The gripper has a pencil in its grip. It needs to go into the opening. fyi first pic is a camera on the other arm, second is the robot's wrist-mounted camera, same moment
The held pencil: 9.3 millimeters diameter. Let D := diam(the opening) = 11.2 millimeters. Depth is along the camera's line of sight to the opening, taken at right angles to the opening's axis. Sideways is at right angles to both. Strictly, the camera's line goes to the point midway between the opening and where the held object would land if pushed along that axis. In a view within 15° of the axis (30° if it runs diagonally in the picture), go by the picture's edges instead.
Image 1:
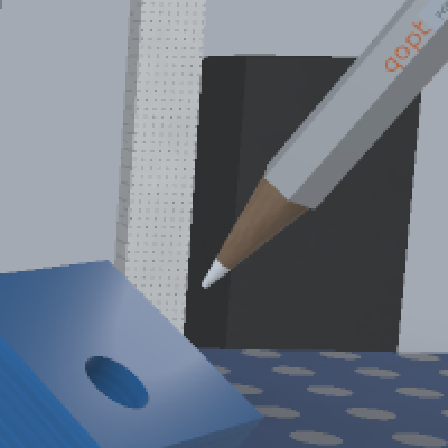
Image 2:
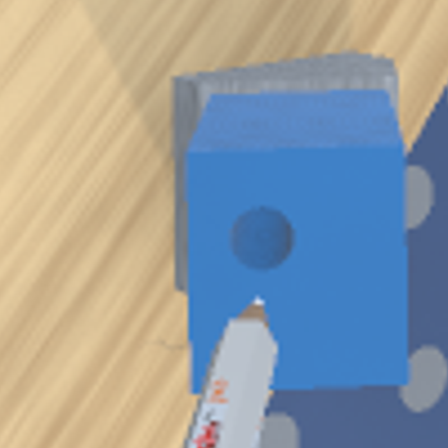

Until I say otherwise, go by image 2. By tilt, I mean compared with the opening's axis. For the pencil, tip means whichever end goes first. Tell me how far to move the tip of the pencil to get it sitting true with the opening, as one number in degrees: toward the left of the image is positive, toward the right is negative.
3°

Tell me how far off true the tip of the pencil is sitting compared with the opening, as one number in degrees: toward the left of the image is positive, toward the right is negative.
-3°

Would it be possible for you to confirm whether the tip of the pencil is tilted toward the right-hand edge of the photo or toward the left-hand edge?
It is tilted toward the right-hand edge.

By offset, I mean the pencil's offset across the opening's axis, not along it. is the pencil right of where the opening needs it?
yes

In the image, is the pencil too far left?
No

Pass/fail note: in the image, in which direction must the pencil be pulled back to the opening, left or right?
Left

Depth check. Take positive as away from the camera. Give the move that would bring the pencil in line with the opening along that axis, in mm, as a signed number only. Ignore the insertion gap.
-4
